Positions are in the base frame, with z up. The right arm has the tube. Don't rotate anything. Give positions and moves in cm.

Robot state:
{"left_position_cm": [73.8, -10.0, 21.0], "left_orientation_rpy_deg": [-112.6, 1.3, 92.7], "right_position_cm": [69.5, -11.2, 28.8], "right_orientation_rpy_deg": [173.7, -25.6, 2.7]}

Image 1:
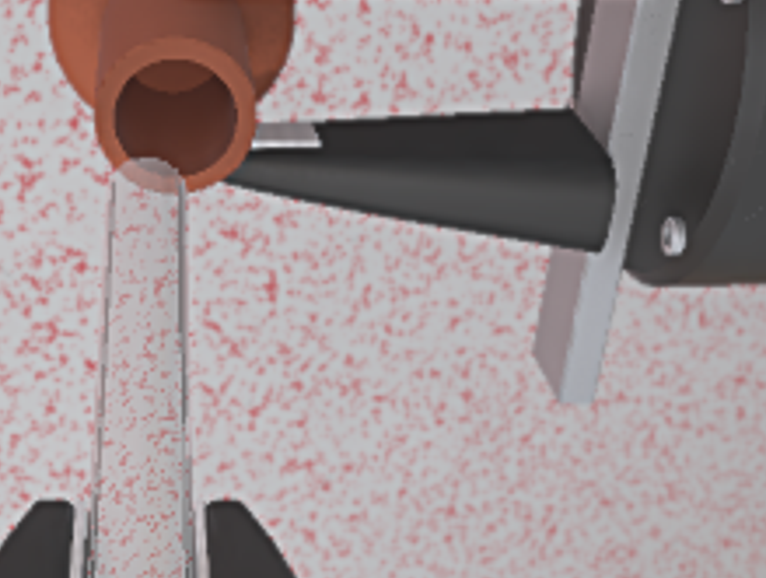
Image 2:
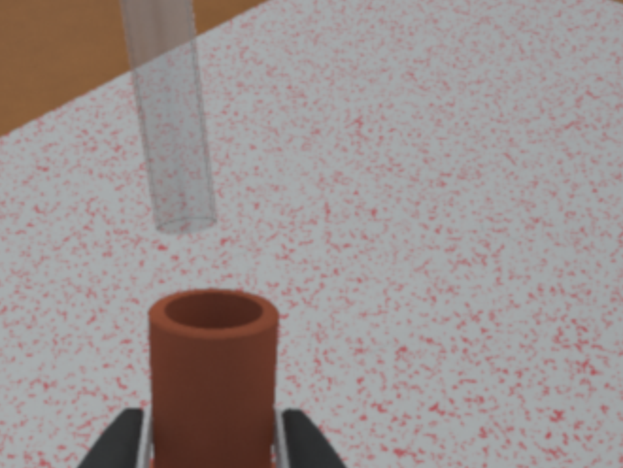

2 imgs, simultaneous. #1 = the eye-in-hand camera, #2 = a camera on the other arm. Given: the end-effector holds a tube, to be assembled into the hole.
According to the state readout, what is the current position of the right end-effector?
[69.5, -11.2, 28.8]
